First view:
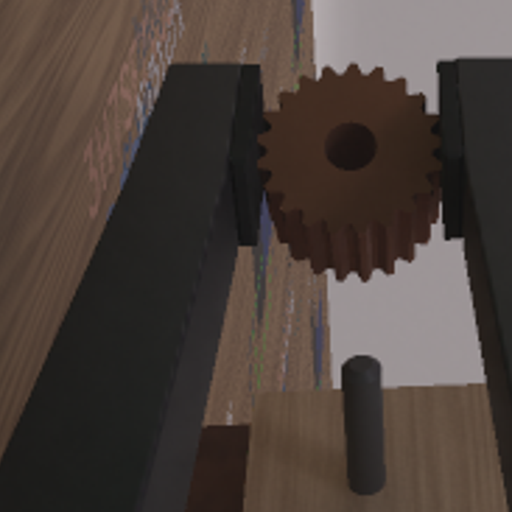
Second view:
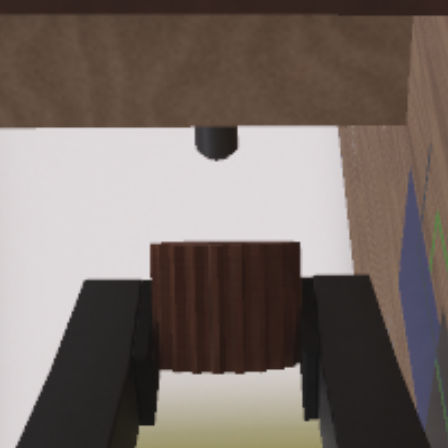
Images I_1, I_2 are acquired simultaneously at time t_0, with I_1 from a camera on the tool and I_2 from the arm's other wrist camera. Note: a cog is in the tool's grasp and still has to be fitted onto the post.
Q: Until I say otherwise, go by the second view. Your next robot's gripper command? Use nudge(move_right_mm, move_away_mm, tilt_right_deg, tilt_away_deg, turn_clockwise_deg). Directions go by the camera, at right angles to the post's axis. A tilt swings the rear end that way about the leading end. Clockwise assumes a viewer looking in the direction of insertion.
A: nudge(-0.6, -11.0, 2, 29, 0)
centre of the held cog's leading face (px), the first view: [355, 201]
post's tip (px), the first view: [360, 363]
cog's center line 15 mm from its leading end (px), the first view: [351, 159]
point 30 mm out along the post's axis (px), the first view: [352, 199]
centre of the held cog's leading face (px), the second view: [225, 242]
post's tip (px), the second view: [217, 155]
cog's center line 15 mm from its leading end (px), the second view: [227, 337]
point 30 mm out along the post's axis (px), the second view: [226, 331]
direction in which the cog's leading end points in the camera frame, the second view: [-0.01, -0.99, -0.12]
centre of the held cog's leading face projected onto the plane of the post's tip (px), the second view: [219, 120]
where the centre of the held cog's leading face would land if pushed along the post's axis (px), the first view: [360, 309]
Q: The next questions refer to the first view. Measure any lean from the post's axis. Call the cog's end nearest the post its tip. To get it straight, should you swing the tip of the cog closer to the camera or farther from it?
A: closer
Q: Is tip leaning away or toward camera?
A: away
